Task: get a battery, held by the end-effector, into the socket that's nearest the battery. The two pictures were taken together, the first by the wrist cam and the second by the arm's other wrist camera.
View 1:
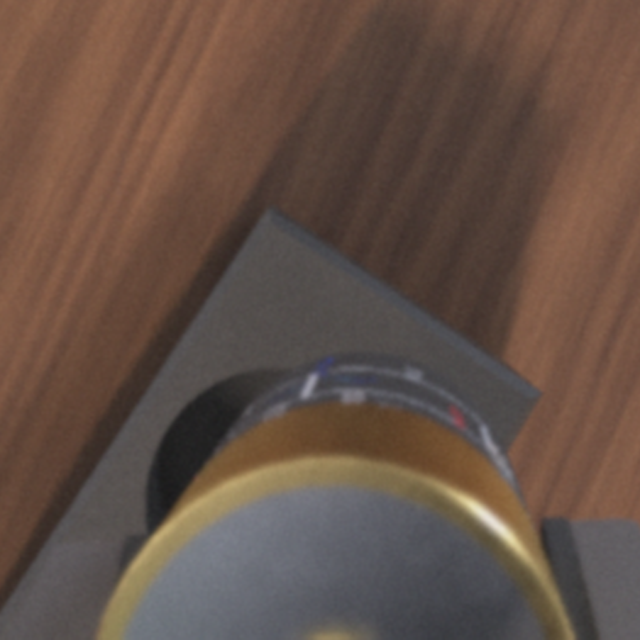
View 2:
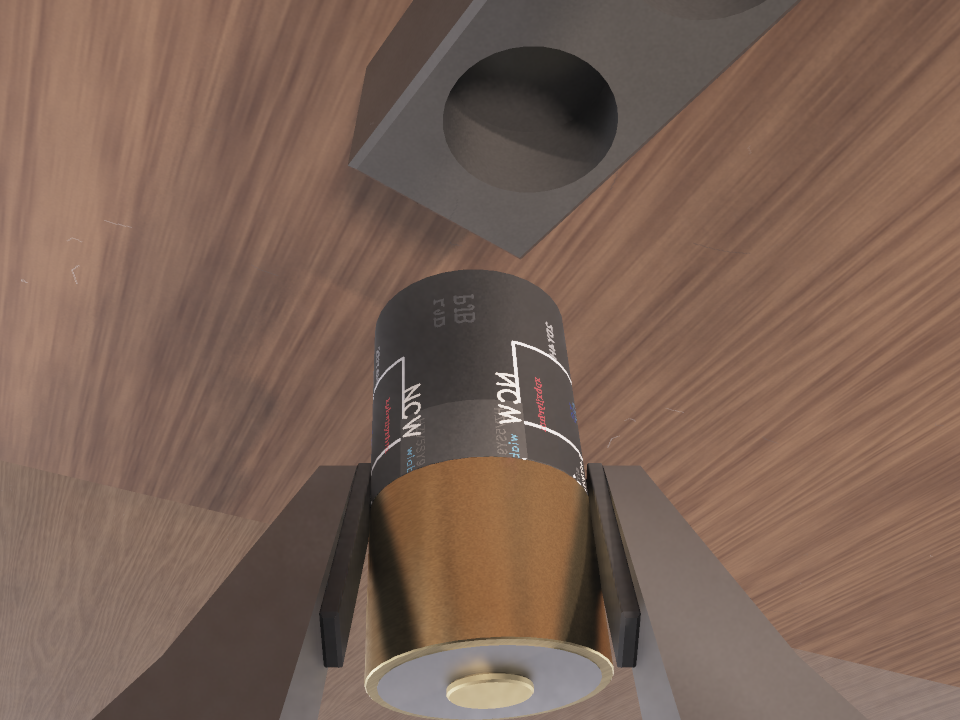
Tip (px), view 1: (364, 511)
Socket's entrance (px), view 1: (273, 500)
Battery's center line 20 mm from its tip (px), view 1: (357, 560)
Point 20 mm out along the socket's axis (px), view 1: (270, 536)
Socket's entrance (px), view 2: (529, 125)
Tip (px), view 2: (469, 333)
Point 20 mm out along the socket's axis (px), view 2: (530, 190)
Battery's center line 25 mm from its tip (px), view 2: (476, 454)
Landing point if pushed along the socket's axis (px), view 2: (477, 157)
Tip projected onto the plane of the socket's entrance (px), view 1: (347, 433)
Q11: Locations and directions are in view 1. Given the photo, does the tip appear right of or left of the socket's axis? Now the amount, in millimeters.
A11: 10.3 mm right
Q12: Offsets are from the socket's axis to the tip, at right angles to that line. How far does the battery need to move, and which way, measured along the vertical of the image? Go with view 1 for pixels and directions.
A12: 8.9 mm toward the bottom
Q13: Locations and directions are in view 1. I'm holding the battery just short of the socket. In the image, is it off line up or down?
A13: up
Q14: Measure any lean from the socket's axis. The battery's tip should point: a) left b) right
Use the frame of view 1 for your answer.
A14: a
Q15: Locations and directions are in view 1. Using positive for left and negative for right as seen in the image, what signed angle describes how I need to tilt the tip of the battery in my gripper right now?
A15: 5°
